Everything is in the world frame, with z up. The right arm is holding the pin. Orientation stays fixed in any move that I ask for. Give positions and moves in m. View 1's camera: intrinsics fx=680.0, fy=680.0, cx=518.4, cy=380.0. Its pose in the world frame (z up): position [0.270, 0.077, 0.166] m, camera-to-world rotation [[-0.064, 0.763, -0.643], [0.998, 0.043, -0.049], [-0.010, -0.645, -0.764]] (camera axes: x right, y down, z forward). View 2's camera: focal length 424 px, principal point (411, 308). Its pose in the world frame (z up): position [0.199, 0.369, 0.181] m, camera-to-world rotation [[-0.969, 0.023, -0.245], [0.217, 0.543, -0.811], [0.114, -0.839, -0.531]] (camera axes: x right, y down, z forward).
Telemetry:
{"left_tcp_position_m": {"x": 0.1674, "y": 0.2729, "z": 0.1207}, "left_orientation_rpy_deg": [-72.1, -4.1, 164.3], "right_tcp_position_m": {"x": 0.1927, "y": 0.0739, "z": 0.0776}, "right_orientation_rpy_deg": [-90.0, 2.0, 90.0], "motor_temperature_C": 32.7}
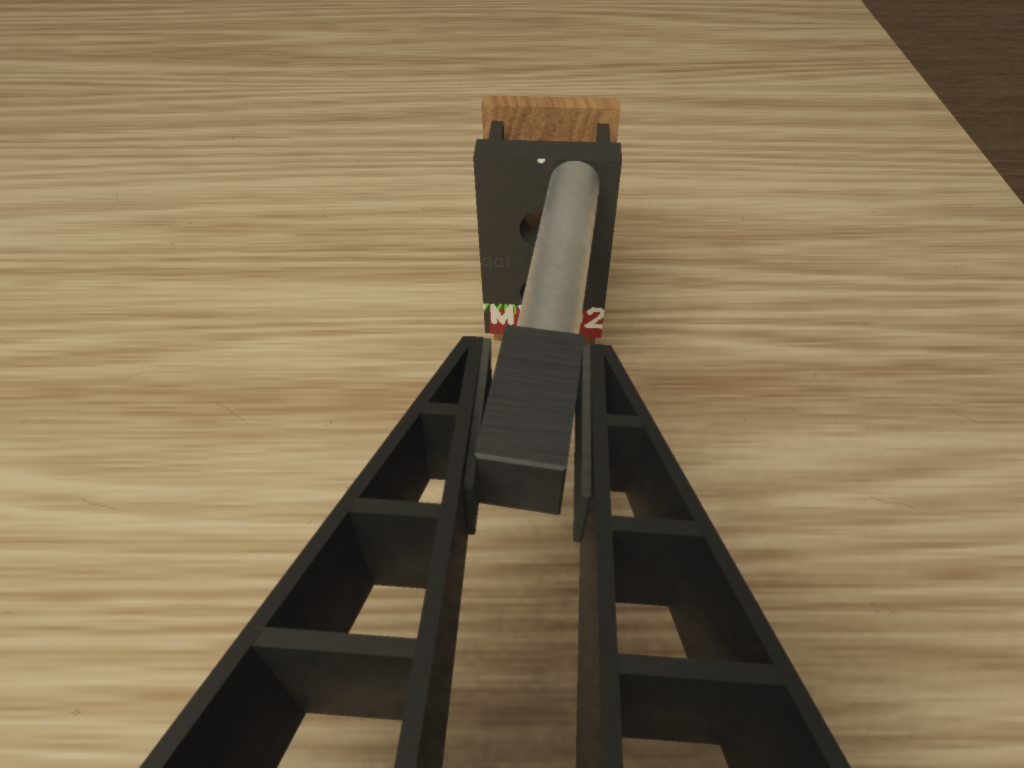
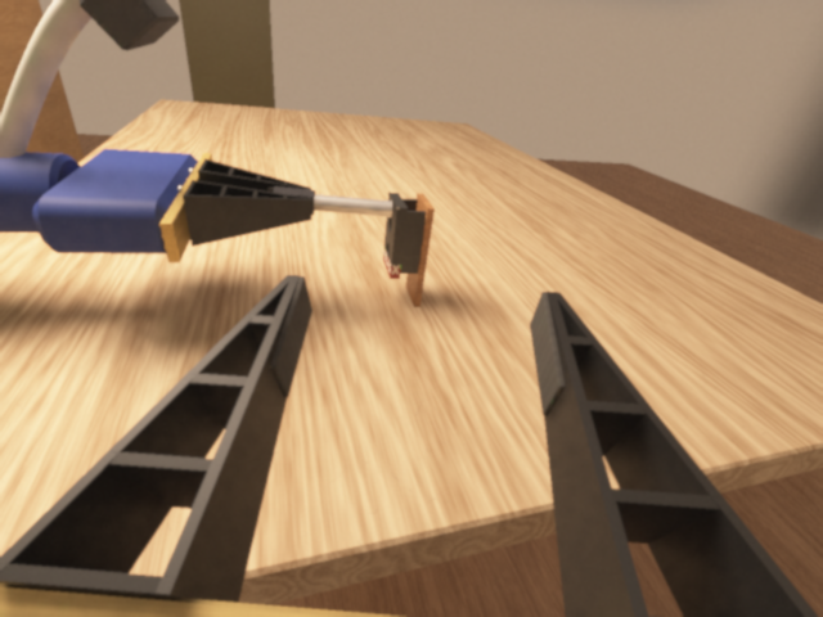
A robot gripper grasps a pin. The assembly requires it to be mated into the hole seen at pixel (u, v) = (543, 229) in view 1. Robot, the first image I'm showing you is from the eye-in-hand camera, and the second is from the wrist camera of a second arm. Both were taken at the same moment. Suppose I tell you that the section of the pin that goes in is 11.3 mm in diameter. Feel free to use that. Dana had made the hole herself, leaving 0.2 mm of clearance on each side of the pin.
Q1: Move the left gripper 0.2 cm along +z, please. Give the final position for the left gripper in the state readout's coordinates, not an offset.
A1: {"x": 0.1674, "y": 0.2729, "z": 0.1227}

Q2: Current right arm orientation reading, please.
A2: [-90.0, 2.0, 90.0]

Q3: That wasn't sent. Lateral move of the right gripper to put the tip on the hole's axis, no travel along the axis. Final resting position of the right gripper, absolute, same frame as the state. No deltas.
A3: {"x": 0.1927, "y": 0.0669, "z": 0.0633}
